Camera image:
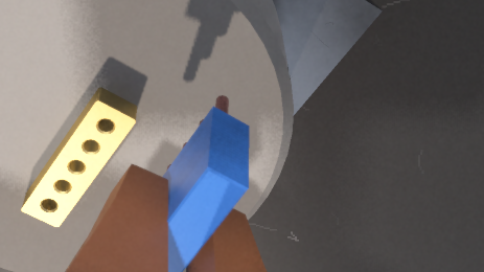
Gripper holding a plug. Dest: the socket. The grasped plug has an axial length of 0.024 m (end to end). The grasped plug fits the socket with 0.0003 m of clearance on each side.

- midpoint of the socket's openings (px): [76, 167]
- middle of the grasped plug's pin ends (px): [189, 147]
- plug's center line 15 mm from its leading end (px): [181, 205]
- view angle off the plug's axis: 34°
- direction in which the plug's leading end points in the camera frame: [0.06, -0.46, 0.89]
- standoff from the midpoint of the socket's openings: 6.4 mm
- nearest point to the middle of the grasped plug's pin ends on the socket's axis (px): [71, 191]
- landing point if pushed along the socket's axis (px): [189, 124]

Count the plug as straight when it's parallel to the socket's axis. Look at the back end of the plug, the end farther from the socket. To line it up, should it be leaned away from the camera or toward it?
Away

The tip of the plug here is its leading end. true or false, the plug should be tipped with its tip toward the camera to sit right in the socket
true

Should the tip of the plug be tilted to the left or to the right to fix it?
The tip should be tilted to the left.

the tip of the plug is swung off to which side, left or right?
right

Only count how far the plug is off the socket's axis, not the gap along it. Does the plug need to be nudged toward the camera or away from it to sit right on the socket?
Away from it

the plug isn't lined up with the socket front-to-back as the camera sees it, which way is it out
forward, toward the camera

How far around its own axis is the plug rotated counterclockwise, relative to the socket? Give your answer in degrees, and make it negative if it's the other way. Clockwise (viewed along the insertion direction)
2

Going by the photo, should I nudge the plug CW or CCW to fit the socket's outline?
Nudge it 2° CW.
